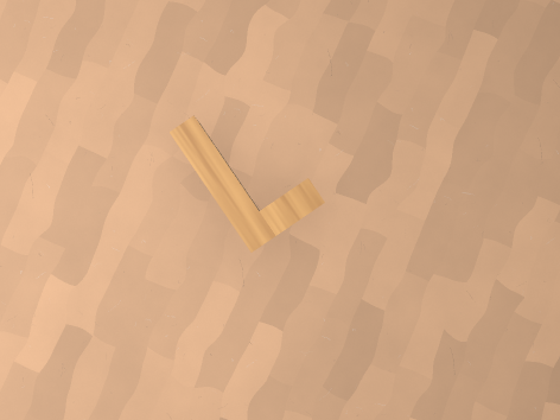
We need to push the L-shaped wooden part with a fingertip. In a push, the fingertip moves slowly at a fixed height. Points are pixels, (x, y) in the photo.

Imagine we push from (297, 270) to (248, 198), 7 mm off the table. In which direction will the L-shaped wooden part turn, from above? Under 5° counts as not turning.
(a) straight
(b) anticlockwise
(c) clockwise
a
